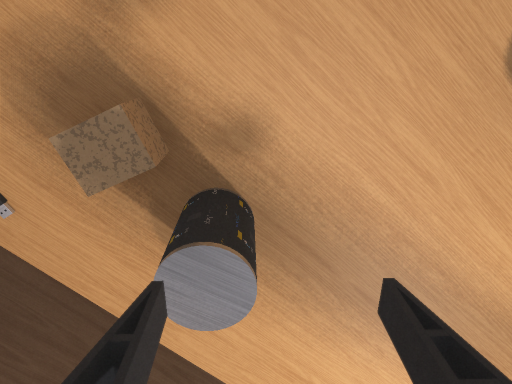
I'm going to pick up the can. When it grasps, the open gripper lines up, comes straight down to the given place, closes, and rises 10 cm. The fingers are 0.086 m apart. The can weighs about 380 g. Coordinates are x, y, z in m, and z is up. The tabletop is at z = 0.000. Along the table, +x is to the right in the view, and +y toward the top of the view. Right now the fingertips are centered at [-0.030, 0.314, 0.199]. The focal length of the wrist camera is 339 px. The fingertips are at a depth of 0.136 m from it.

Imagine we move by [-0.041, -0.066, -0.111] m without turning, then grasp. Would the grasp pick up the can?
Yes

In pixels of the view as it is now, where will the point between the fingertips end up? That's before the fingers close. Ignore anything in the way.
[208, 273]

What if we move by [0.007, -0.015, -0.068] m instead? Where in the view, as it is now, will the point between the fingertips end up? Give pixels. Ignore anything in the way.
[276, 244]

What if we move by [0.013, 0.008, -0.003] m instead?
[305, 274]

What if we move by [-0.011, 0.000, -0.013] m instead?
[246, 278]

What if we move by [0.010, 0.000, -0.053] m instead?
[284, 233]
